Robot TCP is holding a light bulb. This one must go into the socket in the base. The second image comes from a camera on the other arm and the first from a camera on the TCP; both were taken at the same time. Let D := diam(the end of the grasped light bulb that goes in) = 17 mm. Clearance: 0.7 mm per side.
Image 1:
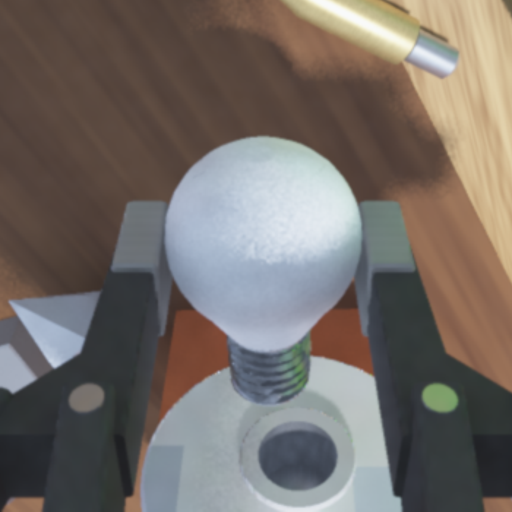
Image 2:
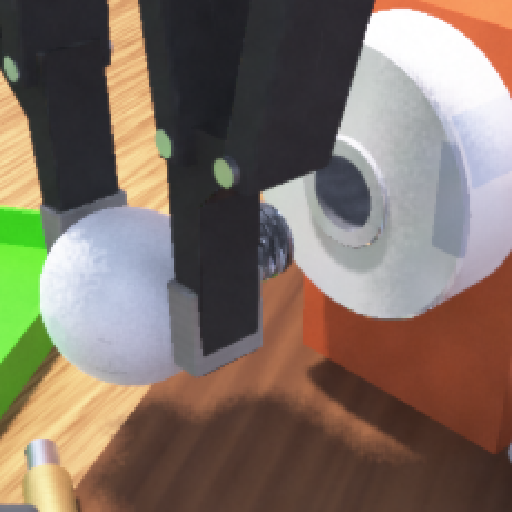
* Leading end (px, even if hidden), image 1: (270, 374)
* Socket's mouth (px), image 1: (297, 454)
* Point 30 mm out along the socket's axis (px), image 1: (296, 365)
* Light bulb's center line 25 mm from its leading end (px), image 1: (265, 287)
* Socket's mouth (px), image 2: (342, 193)
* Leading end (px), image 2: (269, 236)
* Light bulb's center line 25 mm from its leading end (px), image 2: (181, 275)
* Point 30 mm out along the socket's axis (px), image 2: (248, 235)
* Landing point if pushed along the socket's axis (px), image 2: (359, 196)
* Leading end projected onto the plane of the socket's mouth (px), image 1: (273, 459)

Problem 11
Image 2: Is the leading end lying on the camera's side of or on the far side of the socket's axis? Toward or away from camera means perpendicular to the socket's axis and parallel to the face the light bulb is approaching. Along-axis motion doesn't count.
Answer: Camera's side

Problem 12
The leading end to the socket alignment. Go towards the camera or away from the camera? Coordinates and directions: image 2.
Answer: Away

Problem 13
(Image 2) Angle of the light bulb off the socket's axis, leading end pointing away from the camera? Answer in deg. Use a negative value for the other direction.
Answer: 1

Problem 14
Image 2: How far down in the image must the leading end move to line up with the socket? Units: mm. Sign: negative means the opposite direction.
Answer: -2.2

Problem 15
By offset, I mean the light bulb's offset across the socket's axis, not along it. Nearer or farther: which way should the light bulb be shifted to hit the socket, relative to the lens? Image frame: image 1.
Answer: Farther

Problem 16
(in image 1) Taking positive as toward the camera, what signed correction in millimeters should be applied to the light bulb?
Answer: -1.2 mm
